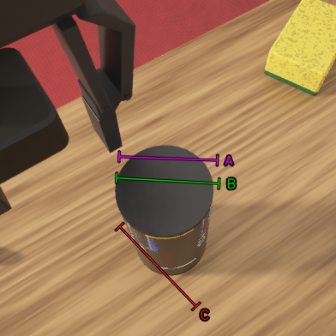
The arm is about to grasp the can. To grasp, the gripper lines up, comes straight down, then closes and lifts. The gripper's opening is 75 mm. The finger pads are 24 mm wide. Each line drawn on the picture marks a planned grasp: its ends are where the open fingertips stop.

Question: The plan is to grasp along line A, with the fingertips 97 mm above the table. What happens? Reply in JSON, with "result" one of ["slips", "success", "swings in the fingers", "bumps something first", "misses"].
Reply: {"result": "slips"}
